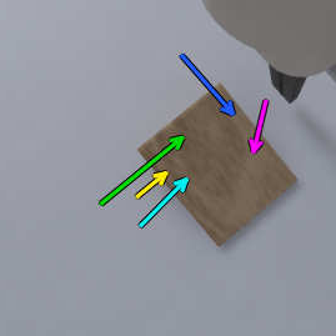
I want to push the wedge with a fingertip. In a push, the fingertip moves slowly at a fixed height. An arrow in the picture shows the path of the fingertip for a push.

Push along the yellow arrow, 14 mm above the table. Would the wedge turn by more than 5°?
No
